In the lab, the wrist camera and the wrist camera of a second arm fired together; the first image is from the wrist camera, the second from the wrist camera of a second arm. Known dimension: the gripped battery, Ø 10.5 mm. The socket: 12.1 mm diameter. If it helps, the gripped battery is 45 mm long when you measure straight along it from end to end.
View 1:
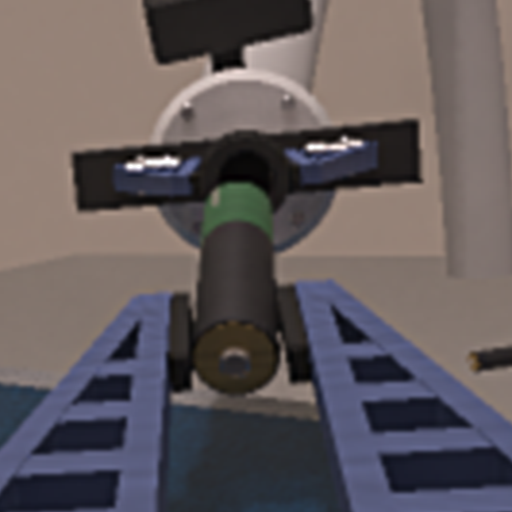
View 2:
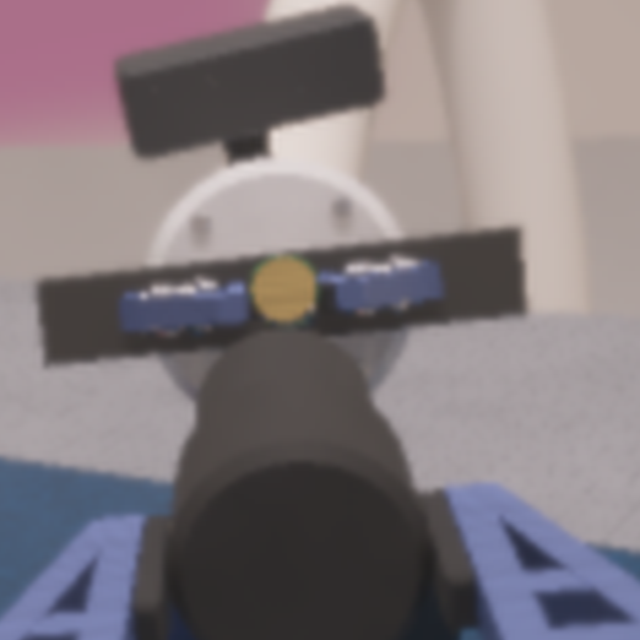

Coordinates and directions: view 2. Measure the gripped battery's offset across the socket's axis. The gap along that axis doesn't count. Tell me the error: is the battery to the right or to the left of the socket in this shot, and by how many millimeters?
To the right, 1.8 millimeters
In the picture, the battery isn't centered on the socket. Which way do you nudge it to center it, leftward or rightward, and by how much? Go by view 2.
Leftward, 1.8 mm
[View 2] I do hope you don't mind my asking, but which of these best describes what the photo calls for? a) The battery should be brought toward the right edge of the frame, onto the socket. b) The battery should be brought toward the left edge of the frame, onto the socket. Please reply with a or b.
b
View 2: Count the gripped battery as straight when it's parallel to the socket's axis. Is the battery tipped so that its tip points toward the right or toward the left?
Its tip points toward the left.
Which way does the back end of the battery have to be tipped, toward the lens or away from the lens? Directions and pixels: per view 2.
Toward the lens
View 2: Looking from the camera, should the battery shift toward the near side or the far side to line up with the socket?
Near side
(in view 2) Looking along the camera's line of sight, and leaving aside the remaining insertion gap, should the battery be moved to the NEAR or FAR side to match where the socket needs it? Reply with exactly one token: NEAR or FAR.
NEAR
